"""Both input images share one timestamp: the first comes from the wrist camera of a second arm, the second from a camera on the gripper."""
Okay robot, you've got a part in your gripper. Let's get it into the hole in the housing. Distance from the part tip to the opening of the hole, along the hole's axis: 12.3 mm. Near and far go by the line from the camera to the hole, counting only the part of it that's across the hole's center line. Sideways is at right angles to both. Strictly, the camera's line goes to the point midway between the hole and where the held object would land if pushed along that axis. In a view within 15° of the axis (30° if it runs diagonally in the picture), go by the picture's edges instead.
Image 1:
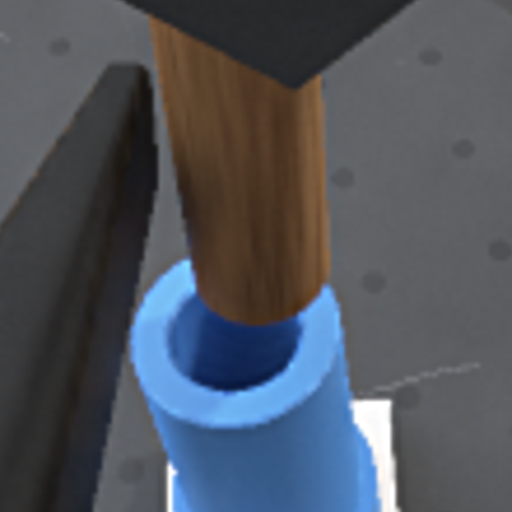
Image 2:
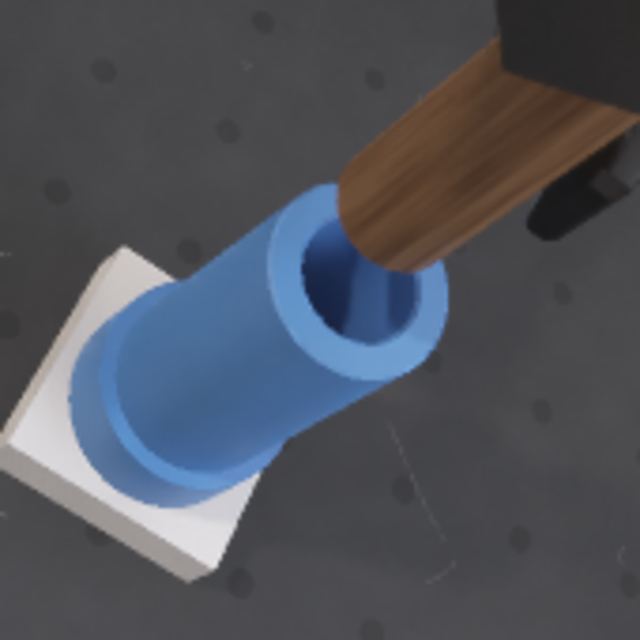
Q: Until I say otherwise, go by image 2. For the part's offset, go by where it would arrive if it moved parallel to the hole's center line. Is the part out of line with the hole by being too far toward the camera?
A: Yes

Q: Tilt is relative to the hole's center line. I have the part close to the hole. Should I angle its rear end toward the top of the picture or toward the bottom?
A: Bottom

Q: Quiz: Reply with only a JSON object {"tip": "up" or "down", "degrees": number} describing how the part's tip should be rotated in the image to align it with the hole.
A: {"tip": "up", "degrees": 2}

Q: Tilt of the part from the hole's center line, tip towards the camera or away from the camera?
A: Away
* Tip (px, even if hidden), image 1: (262, 274)
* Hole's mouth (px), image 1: (235, 330)
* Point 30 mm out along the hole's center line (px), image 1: (196, 177)
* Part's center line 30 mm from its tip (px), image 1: (242, 91)
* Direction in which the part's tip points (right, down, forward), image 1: [-0.04, 0.63, 0.77]
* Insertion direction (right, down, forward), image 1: [0.01, 0.60, 0.80]
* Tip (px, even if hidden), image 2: (389, 213)
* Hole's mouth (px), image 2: (362, 277)
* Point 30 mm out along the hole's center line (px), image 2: (510, 181)
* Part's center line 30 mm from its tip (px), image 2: (533, 103)
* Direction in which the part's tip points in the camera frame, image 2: [-0.53, 0.45, 0.72]
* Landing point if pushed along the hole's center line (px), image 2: (333, 252)
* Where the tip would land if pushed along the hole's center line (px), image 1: (274, 332)
